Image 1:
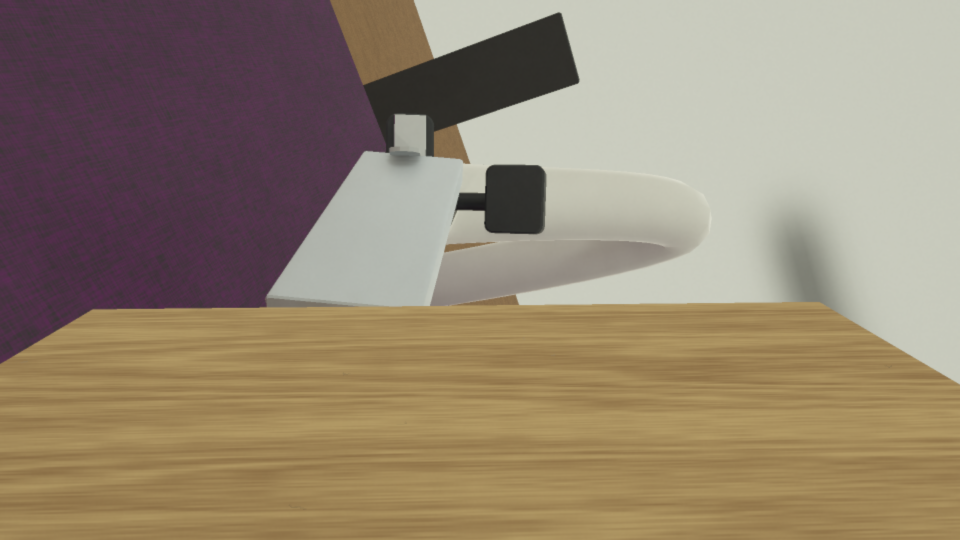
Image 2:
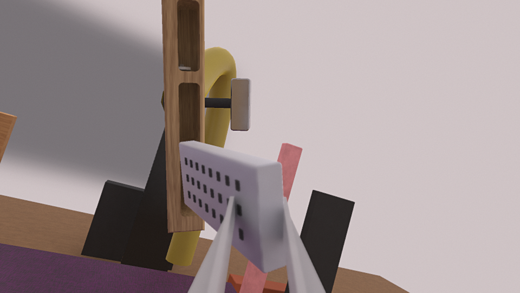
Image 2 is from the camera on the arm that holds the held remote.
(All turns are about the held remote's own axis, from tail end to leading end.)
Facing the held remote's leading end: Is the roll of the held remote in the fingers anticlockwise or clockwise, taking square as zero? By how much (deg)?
clockwise, 4.7 degrees

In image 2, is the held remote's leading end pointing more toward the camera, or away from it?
away

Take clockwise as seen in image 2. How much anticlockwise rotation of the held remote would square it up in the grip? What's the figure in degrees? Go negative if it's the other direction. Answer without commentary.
-4.7

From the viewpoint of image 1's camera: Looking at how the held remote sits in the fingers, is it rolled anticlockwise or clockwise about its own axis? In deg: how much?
clockwise, 4.7 degrees

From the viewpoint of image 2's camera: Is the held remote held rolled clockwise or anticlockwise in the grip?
anticlockwise
